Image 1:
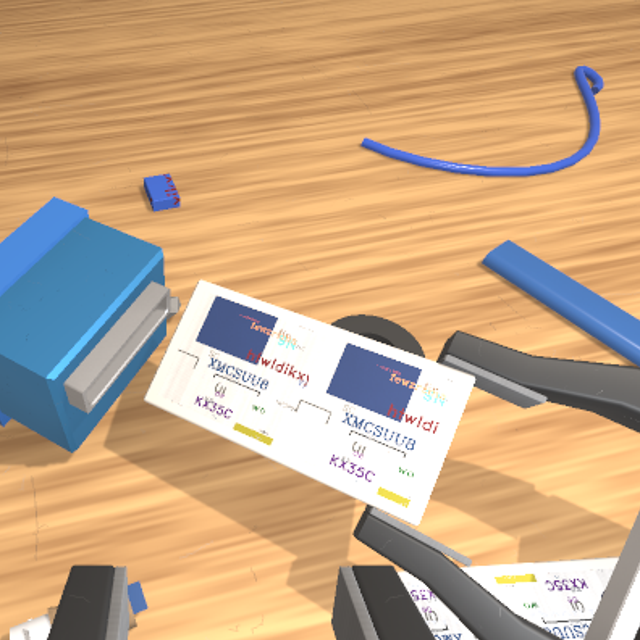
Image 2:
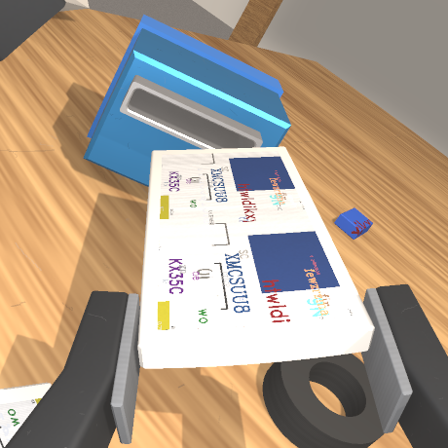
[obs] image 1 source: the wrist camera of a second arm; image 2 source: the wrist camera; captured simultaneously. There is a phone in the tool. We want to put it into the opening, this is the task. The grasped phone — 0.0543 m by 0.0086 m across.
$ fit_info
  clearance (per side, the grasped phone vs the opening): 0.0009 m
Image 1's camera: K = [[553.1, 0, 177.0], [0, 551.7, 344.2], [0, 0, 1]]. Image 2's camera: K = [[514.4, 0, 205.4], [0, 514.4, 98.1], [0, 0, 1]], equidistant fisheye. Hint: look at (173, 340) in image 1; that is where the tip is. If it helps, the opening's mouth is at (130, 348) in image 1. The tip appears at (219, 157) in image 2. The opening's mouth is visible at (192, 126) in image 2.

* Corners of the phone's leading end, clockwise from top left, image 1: (198, 280), (202, 286), (149, 401), (143, 398)
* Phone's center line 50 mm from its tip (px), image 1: (288, 387)
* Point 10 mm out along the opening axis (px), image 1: (152, 358)
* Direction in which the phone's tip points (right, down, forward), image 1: [-0.86, -0.35, 0.36]
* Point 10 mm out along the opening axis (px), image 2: (192, 136)
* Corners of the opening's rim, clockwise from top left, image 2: (136, 87), (256, 143), (244, 162), (125, 108)
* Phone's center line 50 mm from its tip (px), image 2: (233, 223)
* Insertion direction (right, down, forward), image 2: [-0.02, -0.36, 0.93]
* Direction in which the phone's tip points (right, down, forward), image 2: [-0.06, -0.31, 0.95]
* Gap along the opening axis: 12 mm
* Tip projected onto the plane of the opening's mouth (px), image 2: (218, 144)
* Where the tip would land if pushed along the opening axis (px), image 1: (149, 329)
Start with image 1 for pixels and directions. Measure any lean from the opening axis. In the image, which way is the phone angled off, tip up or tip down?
Tip down
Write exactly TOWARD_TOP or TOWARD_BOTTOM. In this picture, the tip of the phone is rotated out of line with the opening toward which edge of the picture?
TOWARD_BOTTOM
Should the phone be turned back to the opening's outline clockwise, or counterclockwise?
clockwise
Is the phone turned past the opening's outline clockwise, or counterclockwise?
counterclockwise
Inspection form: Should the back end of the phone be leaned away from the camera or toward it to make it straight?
The back end should be leaned 3° away from the camera.
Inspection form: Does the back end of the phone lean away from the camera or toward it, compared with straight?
The back end leans 3° toward the camera.
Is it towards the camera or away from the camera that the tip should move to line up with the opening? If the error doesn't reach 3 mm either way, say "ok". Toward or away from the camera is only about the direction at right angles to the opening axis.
Towards
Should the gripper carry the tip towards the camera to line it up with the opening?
Yes
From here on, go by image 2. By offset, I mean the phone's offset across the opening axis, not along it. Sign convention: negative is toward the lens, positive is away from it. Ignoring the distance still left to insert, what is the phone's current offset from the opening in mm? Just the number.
9
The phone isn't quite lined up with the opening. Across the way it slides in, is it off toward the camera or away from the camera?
away
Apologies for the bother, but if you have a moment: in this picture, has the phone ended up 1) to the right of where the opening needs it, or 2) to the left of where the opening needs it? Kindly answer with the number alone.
1
